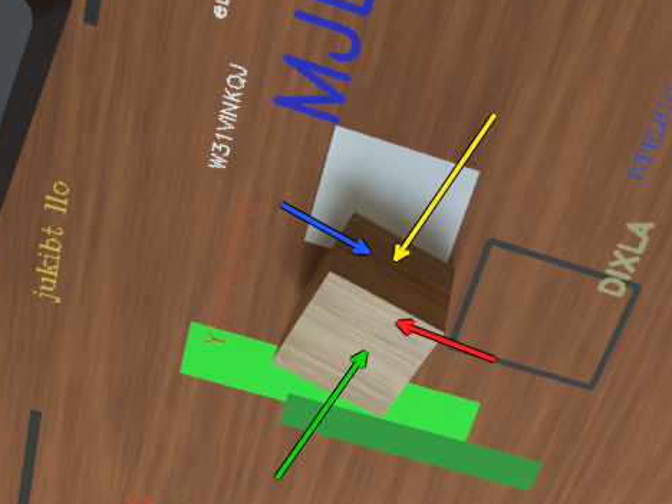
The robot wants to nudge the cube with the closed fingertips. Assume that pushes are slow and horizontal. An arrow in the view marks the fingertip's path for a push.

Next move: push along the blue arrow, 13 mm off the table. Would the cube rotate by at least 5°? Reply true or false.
true
